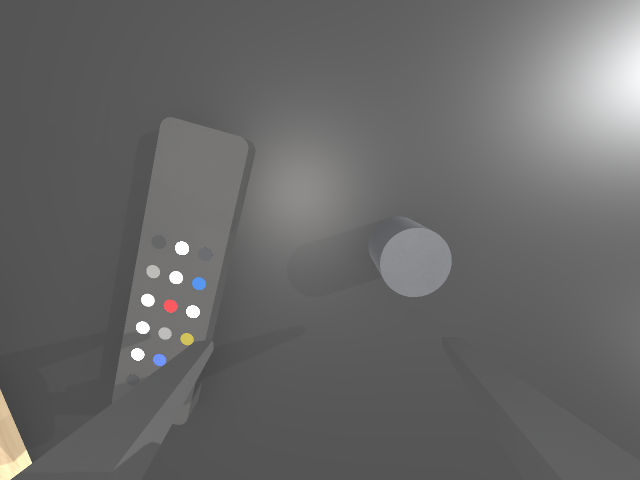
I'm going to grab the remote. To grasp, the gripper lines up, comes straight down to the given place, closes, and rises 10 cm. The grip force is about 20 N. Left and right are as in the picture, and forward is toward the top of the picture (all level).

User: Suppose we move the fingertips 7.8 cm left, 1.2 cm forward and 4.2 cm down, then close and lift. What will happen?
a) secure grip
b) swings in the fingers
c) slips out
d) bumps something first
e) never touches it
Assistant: a

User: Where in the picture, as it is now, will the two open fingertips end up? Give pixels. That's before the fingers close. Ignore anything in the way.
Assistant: (89, 283) and (265, 280)

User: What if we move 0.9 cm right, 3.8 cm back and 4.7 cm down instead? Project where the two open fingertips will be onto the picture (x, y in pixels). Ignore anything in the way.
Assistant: (259, 365) and (424, 363)

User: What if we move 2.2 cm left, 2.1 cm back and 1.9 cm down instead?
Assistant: (181, 365) and (377, 362)

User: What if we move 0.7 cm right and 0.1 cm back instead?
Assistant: (230, 346) and (459, 342)

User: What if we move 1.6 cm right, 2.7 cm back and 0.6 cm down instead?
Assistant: (258, 394) and (469, 391)
